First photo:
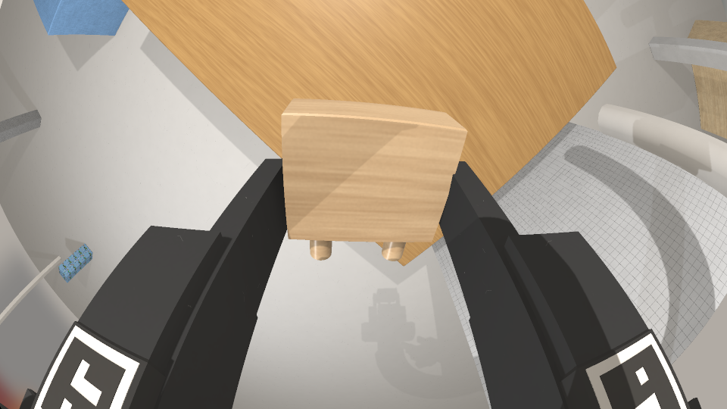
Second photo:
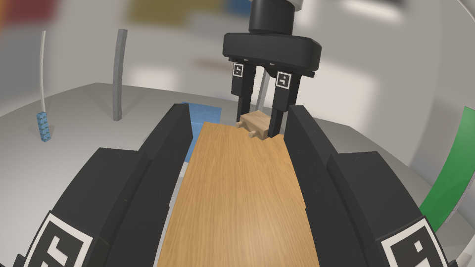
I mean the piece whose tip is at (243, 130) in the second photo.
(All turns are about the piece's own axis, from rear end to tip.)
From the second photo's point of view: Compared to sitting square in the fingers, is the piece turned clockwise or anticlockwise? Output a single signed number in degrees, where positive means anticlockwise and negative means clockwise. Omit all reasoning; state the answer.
-5.6
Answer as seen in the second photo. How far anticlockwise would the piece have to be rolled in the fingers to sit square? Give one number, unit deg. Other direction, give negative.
+5.6
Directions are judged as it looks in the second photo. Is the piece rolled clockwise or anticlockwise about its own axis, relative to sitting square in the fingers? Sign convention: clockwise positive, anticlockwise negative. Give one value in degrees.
+5.6
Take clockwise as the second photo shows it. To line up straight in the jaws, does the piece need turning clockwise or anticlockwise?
anticlockwise
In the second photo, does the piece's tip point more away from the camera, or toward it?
toward
